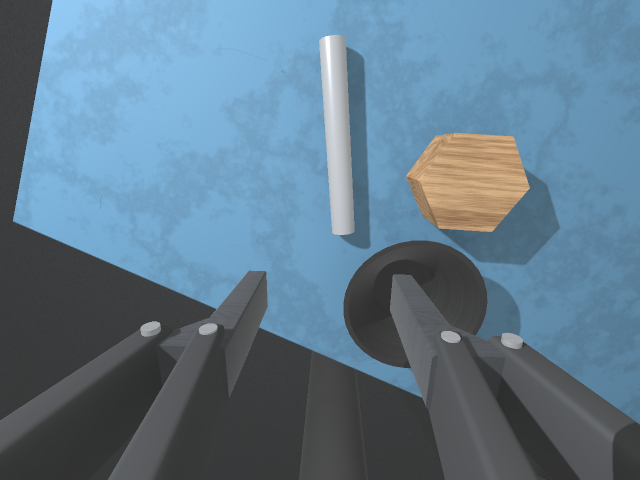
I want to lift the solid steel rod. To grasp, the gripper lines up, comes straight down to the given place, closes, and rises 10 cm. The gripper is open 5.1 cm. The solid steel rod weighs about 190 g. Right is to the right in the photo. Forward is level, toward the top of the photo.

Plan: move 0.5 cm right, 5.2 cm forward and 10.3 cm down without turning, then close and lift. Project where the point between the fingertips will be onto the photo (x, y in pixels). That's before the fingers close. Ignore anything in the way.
(338, 155)

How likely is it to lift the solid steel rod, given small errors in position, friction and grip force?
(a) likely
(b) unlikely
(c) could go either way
a
